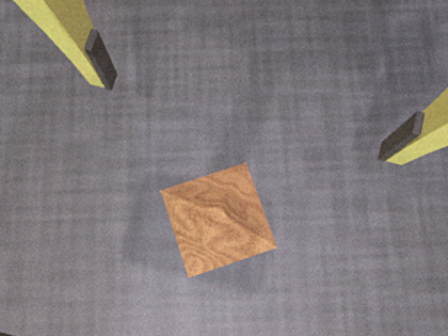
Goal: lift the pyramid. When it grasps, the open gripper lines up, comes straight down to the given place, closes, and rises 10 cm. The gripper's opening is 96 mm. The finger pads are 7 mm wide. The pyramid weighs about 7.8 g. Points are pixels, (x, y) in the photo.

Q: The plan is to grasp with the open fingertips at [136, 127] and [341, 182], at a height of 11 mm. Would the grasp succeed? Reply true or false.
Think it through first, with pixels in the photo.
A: Way in: clear.
Between the pads: nothing. They close 8 mm short of it.
Answer: false
